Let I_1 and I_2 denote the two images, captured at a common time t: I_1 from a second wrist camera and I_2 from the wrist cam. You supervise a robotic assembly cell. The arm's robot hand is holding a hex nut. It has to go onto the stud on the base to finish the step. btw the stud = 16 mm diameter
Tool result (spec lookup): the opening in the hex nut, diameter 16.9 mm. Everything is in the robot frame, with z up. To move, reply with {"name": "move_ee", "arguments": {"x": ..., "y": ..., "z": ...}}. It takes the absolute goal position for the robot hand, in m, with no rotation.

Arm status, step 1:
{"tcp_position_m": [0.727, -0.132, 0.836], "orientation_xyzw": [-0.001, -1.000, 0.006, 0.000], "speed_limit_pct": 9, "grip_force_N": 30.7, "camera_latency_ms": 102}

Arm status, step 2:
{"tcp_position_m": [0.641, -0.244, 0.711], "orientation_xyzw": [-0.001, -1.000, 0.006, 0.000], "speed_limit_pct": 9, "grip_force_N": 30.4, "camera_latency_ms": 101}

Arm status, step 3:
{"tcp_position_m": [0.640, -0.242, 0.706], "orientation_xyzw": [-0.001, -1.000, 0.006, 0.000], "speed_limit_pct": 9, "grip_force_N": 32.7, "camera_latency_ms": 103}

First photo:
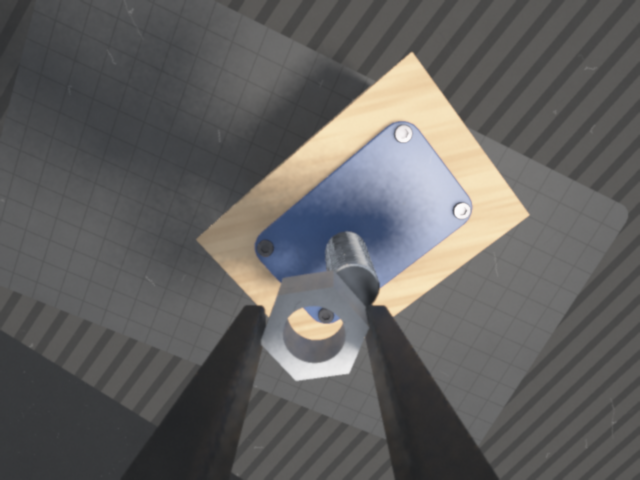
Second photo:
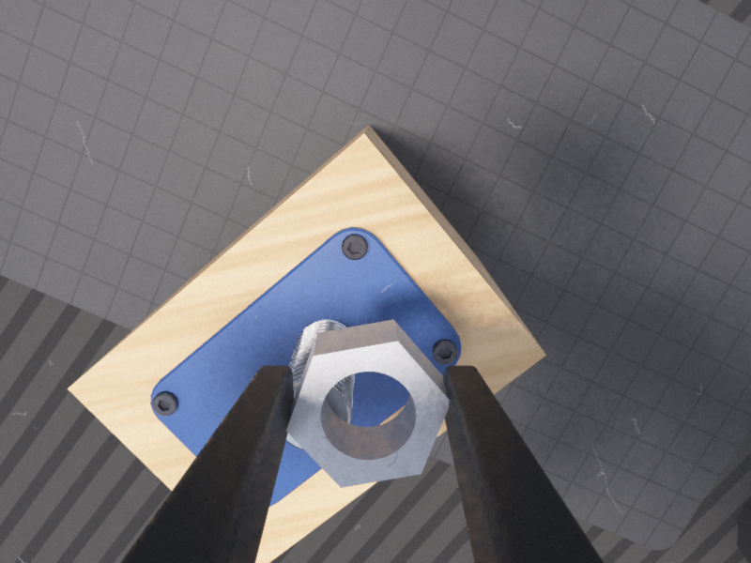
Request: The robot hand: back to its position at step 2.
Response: {"name": "move_ee", "arguments": {"x": 0.641, "y": -0.244, "z": 0.711}}

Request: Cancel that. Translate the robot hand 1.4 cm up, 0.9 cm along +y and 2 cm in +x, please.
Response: {"name": "move_ee", "arguments": {"x": 0.660, "y": -0.233, "z": 0.720}}
